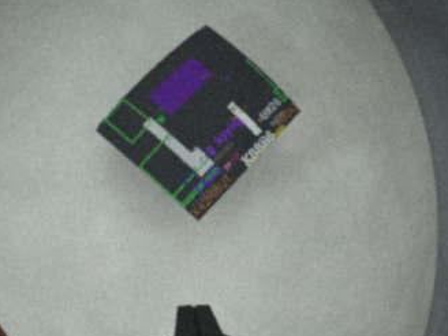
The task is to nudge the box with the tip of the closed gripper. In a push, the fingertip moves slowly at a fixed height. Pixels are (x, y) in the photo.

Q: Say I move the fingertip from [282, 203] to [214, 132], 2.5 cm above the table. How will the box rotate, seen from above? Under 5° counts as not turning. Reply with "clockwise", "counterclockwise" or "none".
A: none
